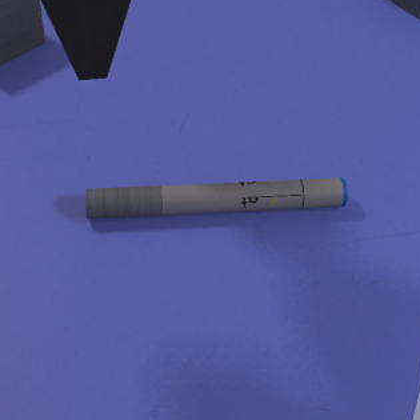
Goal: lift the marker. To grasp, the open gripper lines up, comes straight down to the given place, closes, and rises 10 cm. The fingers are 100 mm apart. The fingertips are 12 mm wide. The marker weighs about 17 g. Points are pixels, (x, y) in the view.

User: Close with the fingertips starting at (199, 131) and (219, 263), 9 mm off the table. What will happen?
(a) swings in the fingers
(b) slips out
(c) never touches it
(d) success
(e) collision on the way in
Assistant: d
